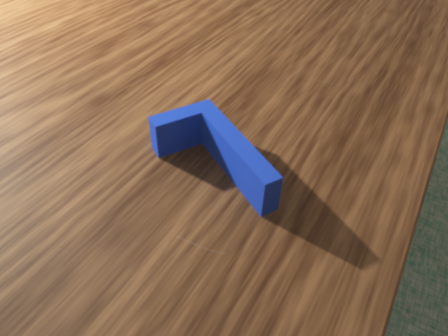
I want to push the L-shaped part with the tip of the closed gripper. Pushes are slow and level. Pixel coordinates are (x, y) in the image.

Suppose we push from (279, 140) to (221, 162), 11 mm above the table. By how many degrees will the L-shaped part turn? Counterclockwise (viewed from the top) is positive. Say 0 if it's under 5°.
-27
